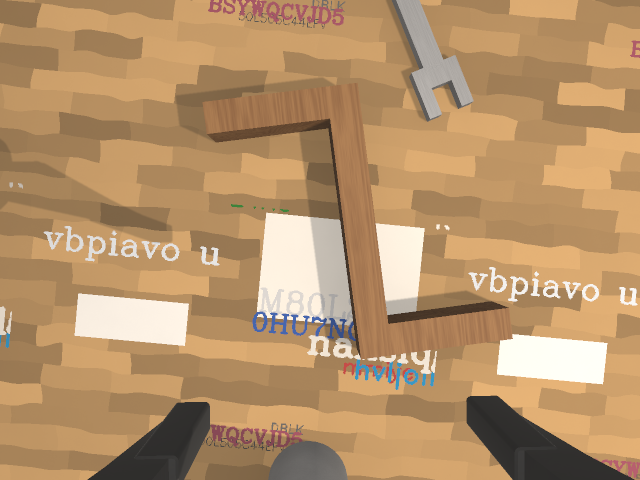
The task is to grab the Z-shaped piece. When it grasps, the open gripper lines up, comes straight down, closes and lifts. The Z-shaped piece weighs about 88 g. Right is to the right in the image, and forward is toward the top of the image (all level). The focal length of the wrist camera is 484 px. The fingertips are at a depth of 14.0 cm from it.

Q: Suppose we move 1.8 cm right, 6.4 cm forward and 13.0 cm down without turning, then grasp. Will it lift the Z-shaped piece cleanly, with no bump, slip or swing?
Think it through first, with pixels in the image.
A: Open fingertips: [290, 210] and [423, 209]
Their height above the table: 3.6 cm
Way in: clear.
Between the pads: nothing. They close 0.9 cm short of it.
Answer: No

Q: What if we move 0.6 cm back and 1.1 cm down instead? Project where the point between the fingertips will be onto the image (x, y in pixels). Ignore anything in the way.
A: [336, 419]

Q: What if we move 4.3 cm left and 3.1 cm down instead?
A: [211, 380]

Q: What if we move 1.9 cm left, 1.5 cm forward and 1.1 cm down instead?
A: [274, 353]

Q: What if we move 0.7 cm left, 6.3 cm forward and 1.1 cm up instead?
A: [316, 193]

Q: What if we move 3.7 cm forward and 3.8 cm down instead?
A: [332, 274]

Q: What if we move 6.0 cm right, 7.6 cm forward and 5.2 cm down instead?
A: [482, 173]
